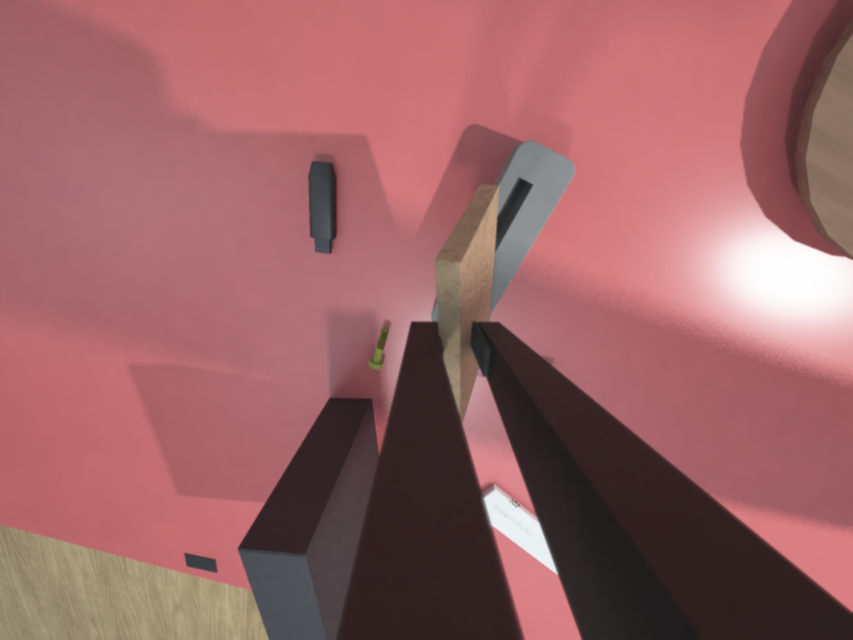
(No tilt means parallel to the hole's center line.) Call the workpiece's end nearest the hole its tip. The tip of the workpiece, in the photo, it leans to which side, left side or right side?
right

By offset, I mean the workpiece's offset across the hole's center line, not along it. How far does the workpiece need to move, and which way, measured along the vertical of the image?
1.4 mm toward the top

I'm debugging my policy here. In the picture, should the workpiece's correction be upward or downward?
Upward

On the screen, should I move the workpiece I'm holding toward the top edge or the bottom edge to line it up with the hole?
top

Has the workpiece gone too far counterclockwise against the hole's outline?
Yes

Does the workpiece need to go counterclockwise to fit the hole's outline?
No

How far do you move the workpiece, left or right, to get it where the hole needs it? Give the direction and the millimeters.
0.6 mm right

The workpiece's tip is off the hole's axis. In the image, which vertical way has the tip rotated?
Up

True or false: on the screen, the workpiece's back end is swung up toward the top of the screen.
False
